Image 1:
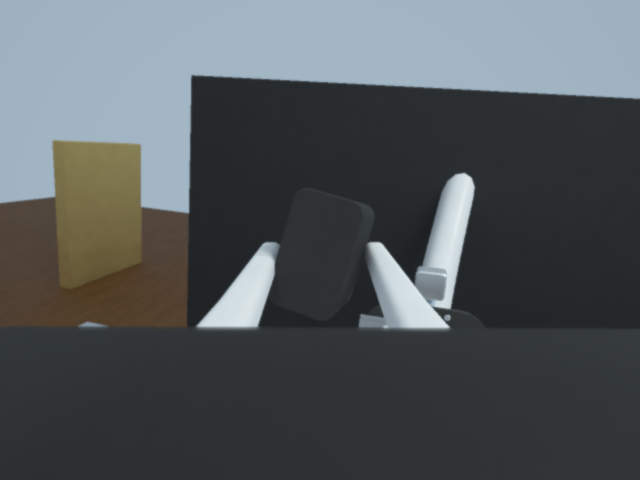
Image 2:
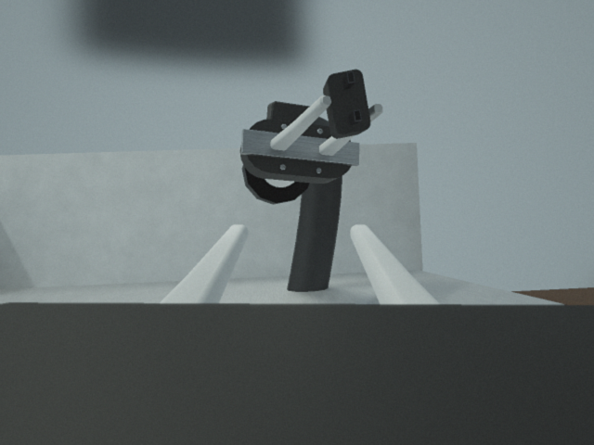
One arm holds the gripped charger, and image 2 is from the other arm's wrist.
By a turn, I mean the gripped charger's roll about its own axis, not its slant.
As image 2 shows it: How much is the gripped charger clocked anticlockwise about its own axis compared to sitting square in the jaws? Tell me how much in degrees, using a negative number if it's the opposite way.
16
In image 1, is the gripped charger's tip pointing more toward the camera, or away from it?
away
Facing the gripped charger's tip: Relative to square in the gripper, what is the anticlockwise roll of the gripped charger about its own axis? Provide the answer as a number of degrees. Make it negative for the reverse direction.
16
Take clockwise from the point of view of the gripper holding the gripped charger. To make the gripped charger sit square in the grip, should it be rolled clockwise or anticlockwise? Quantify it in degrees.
anticlockwise, 16°
